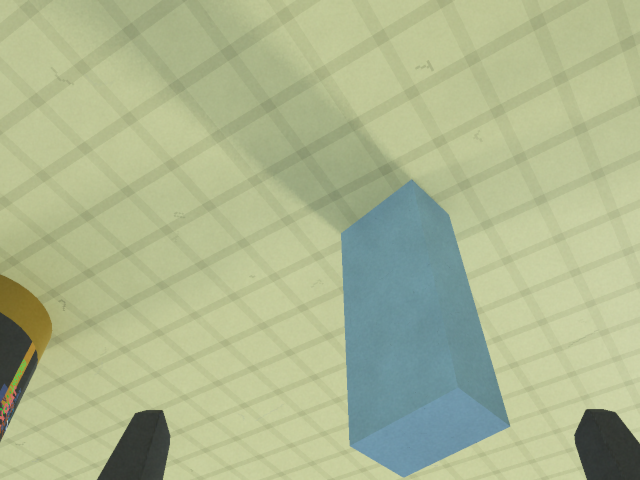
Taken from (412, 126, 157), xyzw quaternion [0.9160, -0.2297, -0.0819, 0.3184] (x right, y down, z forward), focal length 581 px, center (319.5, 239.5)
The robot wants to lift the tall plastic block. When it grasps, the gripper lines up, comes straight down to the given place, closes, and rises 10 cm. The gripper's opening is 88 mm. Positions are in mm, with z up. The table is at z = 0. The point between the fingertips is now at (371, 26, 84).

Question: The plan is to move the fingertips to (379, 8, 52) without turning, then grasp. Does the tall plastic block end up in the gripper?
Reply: Yes

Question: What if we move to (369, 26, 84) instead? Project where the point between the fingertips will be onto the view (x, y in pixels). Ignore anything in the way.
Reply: (363, 425)

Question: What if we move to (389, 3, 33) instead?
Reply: (449, 295)
